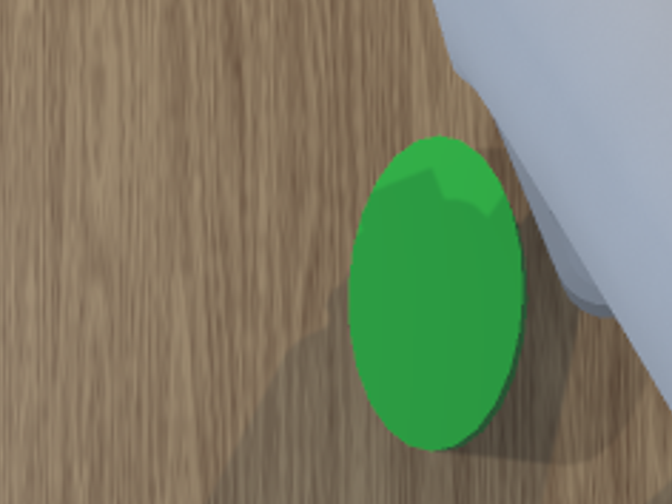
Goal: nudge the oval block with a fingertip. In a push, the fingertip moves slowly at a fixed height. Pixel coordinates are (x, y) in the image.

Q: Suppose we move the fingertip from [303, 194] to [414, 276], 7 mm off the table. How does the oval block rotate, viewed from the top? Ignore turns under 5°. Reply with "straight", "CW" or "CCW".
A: straight
